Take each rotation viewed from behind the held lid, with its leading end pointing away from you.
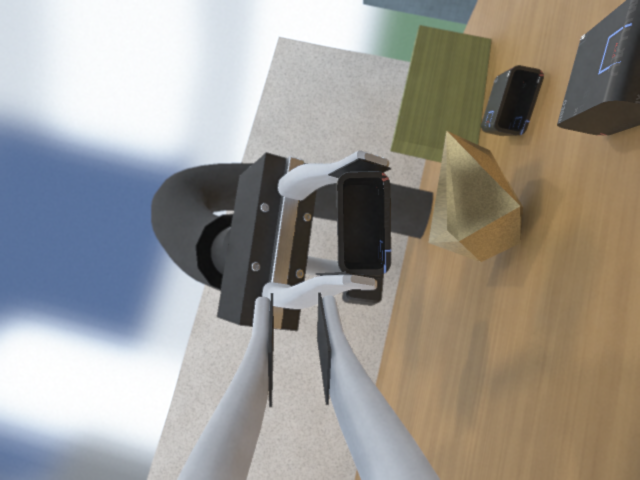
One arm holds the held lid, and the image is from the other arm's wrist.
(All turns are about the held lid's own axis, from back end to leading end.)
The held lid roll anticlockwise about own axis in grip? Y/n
No
